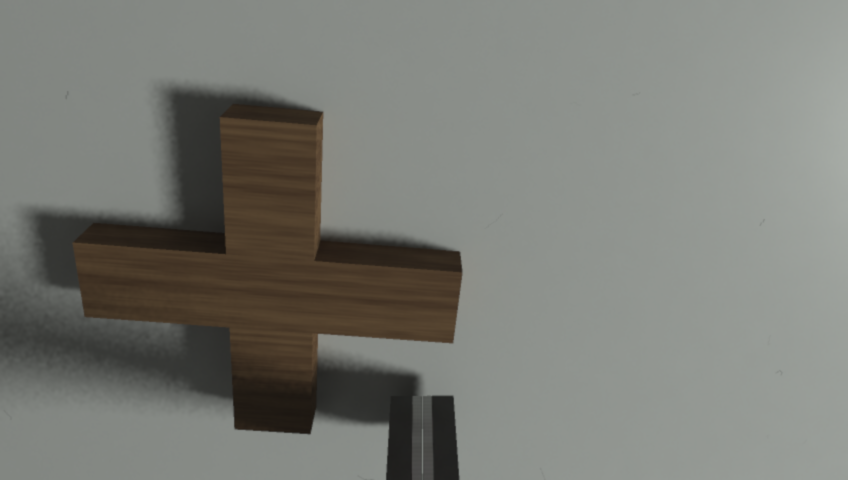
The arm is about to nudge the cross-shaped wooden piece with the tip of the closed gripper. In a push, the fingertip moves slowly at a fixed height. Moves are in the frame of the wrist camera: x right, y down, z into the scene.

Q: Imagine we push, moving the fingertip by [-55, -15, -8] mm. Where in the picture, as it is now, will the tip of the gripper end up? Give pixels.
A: [202, 367]

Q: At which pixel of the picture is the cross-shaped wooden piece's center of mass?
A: [275, 283]

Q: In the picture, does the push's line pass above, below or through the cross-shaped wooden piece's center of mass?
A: Below it

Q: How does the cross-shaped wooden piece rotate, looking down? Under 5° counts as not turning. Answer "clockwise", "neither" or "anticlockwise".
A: clockwise
